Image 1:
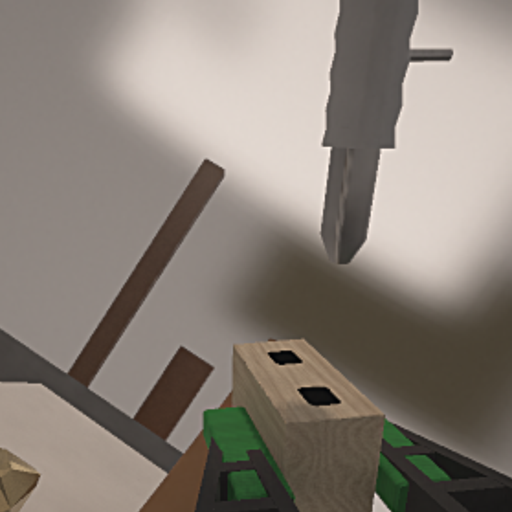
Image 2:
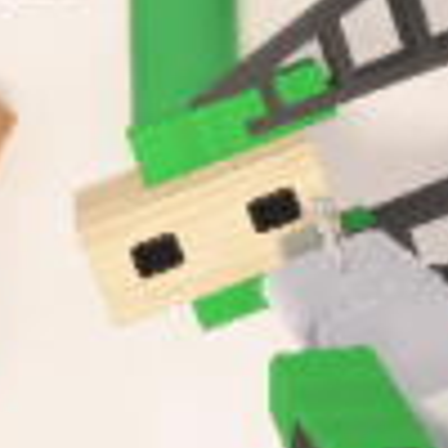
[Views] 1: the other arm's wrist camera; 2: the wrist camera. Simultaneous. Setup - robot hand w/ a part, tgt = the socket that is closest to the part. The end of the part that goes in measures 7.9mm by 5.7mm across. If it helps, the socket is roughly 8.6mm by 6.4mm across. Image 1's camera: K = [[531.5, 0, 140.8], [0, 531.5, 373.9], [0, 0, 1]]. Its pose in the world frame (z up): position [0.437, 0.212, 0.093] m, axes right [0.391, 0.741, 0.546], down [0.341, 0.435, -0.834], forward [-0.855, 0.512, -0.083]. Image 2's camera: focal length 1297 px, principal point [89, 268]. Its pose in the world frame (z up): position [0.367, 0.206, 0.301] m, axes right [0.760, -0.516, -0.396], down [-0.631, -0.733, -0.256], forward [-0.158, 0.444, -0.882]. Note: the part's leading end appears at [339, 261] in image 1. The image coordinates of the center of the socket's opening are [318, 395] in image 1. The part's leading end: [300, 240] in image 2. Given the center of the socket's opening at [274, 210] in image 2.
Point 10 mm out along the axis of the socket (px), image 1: [322, 348]
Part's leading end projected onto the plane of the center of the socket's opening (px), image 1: [327, 395]
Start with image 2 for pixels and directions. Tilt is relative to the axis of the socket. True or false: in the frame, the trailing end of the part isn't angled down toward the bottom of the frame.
True
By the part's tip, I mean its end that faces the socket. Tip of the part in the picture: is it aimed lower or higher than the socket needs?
lower
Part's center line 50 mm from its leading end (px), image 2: [390, 334]
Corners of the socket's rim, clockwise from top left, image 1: [295, 388], [326, 385], [343, 403], [310, 406]
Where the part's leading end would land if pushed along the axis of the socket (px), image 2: [271, 200]
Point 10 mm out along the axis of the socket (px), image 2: [284, 224]
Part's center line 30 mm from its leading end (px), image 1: [366, 67]
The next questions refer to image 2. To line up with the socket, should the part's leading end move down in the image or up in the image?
Down
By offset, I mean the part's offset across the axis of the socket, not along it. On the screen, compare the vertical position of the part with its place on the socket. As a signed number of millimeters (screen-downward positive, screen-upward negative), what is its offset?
-1.7 mm
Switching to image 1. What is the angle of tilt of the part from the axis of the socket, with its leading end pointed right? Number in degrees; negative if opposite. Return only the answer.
-3
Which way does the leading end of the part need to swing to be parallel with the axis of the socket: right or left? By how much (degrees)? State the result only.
Right, 3°
